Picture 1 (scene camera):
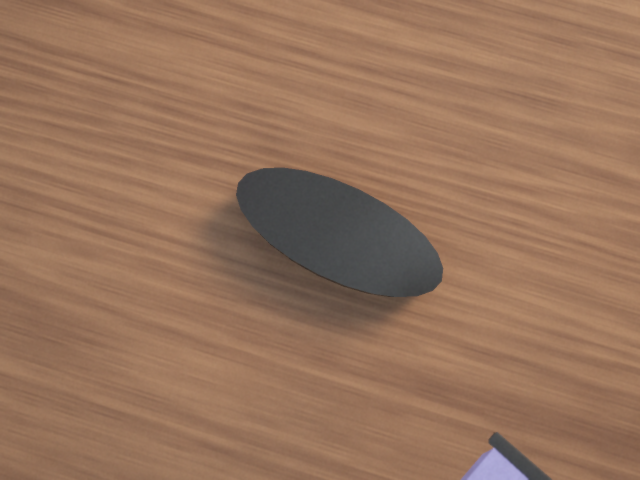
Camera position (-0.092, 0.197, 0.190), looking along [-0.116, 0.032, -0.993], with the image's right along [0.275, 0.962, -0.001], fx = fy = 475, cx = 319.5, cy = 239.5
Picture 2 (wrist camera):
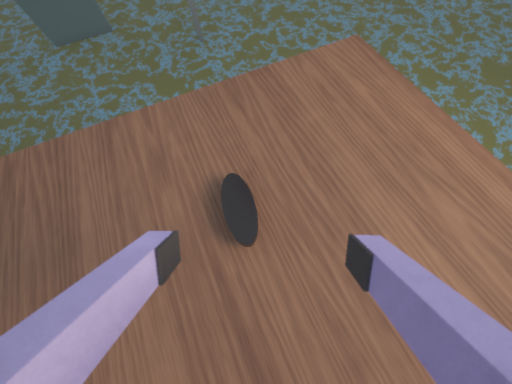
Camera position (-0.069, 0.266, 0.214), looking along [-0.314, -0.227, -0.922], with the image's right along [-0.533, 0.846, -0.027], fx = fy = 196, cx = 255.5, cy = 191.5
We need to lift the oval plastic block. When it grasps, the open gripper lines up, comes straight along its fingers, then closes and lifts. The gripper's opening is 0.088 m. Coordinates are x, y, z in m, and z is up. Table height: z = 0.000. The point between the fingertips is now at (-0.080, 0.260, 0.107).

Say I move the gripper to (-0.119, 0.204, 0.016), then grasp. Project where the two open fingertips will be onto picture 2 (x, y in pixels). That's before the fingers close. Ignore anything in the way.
(196, 198) and (277, 199)

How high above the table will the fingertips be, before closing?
0.016 m

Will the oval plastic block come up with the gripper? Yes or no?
Yes
